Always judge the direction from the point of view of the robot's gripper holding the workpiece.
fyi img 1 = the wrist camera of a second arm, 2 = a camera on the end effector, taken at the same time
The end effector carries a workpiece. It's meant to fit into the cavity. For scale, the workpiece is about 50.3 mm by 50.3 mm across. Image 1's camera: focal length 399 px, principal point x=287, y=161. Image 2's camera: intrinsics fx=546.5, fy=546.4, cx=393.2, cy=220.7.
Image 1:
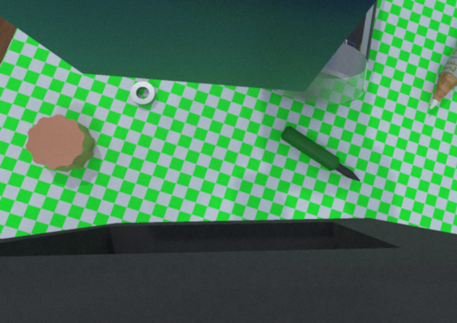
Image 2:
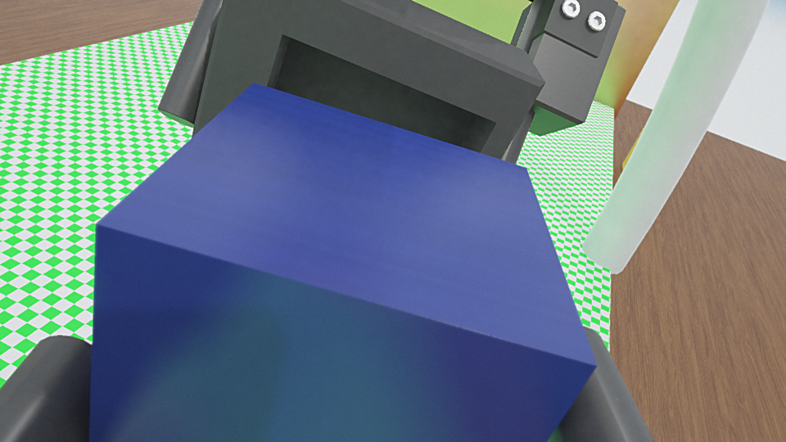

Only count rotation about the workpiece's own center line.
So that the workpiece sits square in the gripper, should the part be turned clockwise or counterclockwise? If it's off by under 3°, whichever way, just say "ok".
Counterclockwise

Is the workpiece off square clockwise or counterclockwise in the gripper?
Clockwise
